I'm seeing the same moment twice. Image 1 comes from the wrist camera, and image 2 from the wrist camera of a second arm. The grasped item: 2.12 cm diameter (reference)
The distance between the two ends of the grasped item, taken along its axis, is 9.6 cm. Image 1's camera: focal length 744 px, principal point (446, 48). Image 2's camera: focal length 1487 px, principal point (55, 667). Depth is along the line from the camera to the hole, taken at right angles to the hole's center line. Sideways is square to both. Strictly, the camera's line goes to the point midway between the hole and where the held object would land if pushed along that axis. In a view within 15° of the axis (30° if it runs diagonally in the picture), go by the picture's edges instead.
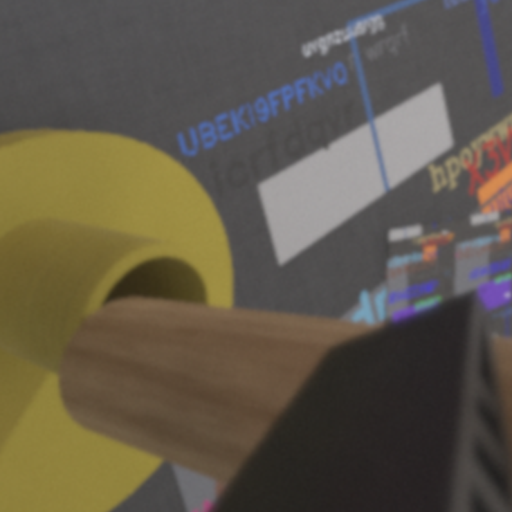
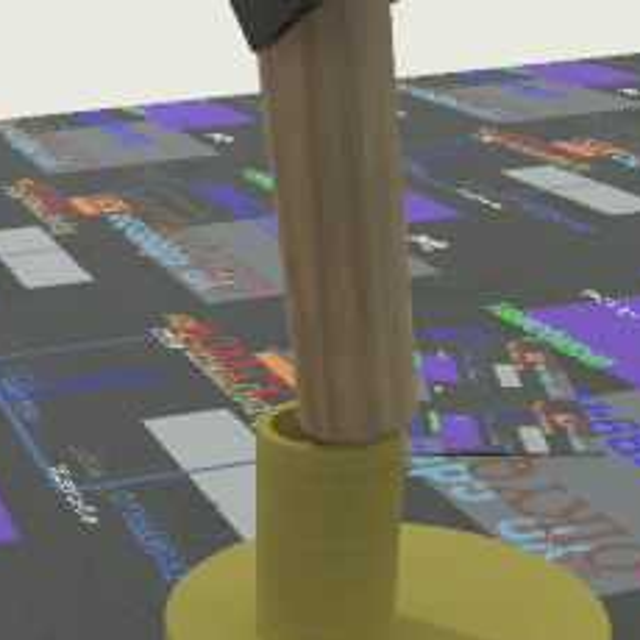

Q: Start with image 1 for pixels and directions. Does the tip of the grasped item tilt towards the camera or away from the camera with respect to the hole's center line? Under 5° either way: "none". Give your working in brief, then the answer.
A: Tip at (119, 362)
30 mm back along its center line: (214, 385)
If it were straight, that would be at (230, 407)
The difference has a component of 22.1 px towards the camera
At about 5.21 px/mm, that's 22.1 / 5.21 = 4.2 mm
Its back end leans asin(4.2 / 30) = 8° that way, so its tip points away from the camera
So: away

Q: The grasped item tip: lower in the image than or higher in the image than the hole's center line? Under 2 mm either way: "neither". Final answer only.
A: lower

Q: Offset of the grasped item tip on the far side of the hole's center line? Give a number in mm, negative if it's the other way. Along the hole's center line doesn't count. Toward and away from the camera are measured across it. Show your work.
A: Image 1: tip at (119, 362), hole at (154, 321)
Image 2: tip at (358, 422), hole at (331, 422)
Let g be the gap along the axis, d the offset away from image 1's camera, and s the offset downward in image 1
s ≈ 8.0 mm
In image 1 it looks -2.6 mm out along the axis: 0.58 g + 0.81 d - 0.04 s = -2.6
In image 2 it looks 0.1 mm out along the axis: 0.93 g + 0.32 d - 0.16 s = 0.1
Solving: g = 3.3 mm, d = -5.1 mm
So: -5.1

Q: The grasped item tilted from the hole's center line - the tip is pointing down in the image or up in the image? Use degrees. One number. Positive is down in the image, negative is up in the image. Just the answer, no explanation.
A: +4
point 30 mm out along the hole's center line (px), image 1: (263, 356)
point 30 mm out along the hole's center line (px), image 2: (336, 263)
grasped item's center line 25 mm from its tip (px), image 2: (346, 291)
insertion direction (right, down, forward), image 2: [0.06, 0.87, 0.50]
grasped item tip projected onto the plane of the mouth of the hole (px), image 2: (358, 438)
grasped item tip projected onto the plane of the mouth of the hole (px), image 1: (109, 358)

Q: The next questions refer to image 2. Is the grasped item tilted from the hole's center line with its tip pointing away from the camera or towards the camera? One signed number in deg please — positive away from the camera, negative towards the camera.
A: +6

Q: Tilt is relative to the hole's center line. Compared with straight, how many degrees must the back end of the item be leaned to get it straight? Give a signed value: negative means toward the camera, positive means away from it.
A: +6°

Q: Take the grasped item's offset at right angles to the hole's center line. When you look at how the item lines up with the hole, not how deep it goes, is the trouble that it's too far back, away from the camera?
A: No

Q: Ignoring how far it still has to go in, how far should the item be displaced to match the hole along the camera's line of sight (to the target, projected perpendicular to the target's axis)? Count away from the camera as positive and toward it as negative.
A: +8.0 mm
